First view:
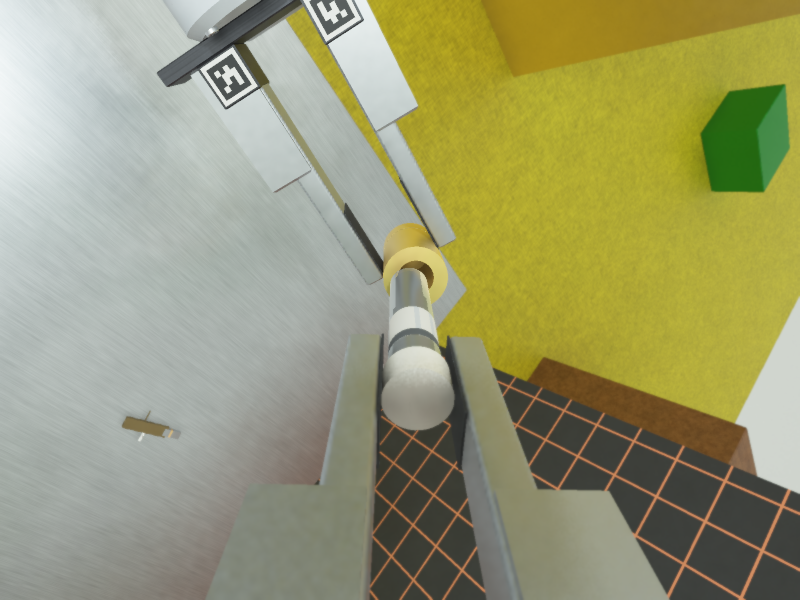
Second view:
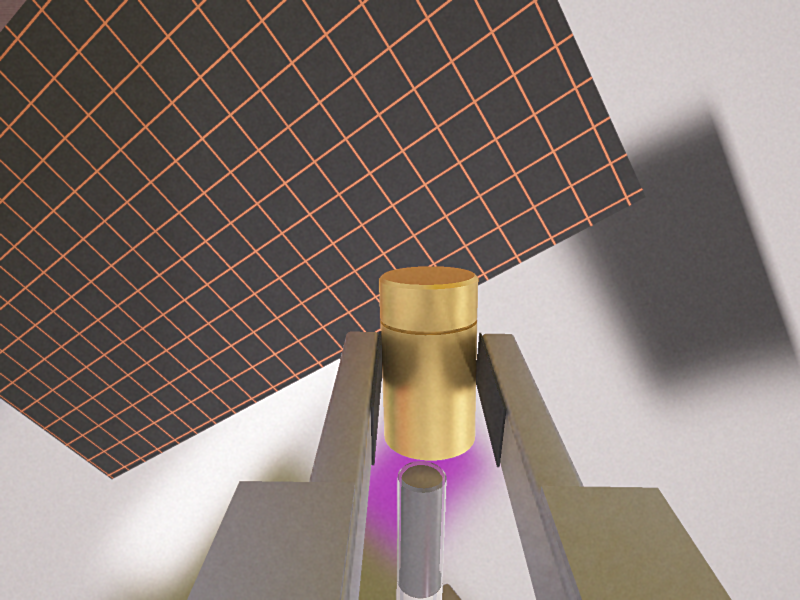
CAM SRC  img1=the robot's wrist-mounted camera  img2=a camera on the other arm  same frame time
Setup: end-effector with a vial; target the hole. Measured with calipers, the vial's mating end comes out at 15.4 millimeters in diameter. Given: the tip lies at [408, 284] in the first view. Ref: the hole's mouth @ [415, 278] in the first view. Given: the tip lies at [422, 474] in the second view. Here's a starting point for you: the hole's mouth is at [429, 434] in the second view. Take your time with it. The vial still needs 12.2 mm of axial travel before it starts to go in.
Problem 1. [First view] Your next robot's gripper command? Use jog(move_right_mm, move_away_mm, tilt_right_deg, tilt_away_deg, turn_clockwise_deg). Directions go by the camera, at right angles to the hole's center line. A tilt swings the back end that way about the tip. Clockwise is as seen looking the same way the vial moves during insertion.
jog(3.4, 1.8, 1, -1, 0)
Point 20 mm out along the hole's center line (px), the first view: [418, 293]
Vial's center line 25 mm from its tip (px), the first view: [410, 308]
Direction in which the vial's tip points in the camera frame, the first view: [-0.01, -0.38, 0.92]
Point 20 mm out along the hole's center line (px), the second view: [429, 489]
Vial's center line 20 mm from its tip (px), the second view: [420, 527]
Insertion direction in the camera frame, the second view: [-0.02, -0.97, -0.25]
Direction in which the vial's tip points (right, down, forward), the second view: [0.01, -0.96, -0.26]
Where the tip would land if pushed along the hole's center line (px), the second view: [421, 439]
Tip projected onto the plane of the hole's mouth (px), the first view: [407, 275]

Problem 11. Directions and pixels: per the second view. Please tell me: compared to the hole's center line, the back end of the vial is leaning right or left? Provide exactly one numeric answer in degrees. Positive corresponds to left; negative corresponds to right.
2

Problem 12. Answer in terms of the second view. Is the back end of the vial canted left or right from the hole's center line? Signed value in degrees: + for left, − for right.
2

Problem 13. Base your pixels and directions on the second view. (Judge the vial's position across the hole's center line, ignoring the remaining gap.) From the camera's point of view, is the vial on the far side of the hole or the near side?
The near side

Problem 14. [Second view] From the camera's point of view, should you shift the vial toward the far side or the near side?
The far side
